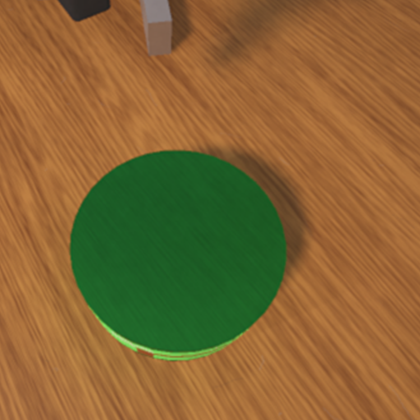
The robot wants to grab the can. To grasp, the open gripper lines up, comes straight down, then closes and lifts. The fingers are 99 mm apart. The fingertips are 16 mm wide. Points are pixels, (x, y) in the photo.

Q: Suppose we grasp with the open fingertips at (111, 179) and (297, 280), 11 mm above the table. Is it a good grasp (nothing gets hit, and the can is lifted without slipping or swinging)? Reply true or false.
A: true
